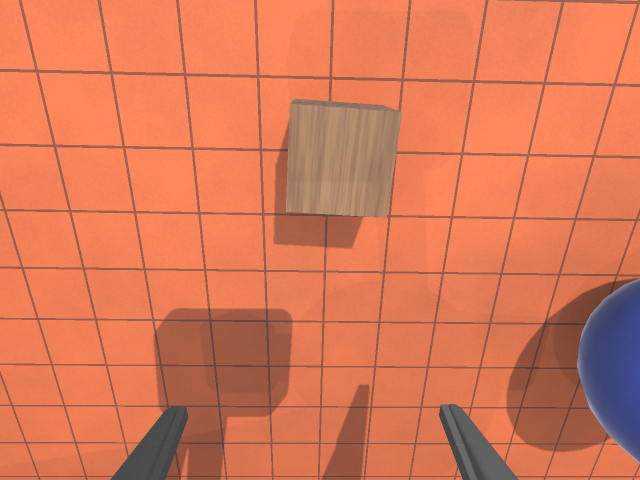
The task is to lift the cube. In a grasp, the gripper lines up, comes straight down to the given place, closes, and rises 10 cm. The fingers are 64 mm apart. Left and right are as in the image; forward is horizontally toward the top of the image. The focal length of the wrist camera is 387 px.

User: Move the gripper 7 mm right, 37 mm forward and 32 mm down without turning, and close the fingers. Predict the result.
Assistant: The fingers miss it, and close on air.

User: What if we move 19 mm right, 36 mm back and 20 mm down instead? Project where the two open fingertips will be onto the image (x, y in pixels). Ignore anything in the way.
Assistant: (276, 444) and (465, 442)

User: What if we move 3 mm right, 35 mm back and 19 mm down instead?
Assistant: (228, 444) and (419, 442)

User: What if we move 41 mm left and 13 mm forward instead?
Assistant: (10, 373) and (278, 371)

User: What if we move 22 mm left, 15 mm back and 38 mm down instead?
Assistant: (165, 359) and (343, 358)
